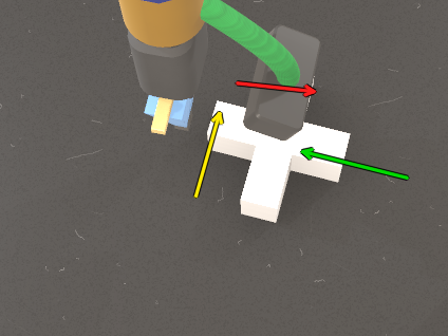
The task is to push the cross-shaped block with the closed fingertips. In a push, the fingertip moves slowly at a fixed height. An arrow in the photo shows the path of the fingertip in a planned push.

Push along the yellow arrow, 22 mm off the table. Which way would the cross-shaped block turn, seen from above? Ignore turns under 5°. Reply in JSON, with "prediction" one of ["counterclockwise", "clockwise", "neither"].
{"prediction": "clockwise"}

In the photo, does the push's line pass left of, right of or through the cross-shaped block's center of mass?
Left of it

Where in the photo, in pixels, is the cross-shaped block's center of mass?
(278, 141)

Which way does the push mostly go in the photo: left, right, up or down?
up

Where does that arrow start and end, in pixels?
From (195, 196) to (219, 113)
